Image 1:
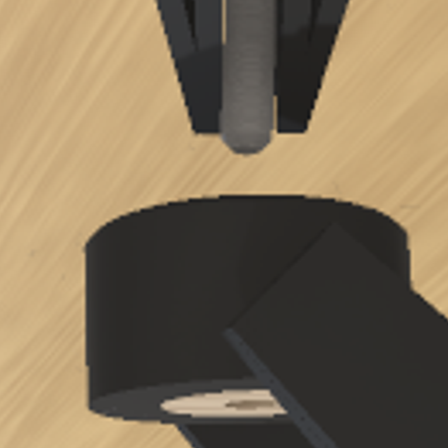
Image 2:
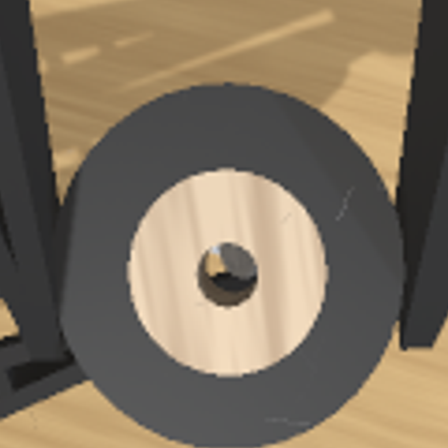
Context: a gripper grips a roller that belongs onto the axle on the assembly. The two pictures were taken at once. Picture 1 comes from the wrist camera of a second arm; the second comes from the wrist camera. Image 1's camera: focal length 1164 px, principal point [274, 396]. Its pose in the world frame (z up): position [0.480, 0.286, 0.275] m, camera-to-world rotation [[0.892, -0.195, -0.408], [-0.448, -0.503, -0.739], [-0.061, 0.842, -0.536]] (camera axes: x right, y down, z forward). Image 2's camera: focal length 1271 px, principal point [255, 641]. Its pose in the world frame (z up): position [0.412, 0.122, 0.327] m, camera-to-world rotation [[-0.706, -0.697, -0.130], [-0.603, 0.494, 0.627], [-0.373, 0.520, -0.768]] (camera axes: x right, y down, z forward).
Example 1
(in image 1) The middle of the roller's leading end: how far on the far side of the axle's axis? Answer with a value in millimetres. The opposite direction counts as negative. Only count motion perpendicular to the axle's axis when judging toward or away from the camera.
-1.7

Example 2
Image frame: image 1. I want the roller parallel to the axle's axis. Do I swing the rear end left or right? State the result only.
Left

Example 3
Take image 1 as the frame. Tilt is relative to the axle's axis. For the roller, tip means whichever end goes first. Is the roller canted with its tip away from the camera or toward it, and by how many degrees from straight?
Tip away from the camera, 3°
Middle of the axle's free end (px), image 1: [246, 150]
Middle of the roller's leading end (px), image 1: [247, 242]
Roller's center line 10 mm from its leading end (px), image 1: [250, 326]
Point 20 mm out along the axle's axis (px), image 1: [241, 317]
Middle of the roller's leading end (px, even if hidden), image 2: [233, 264]
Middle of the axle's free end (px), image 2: [244, 254]
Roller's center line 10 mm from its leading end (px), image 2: [230, 269]
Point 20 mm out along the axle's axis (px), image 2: [251, 271]
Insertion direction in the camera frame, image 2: [-0.05, -0.38, 0.92]
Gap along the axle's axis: 11.5 mm
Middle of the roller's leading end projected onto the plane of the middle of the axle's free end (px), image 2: [231, 254]
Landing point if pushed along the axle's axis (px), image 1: [249, 146]

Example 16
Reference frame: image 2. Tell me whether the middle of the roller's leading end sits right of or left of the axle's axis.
Left

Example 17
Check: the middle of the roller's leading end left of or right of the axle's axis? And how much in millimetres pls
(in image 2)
1.7 mm left
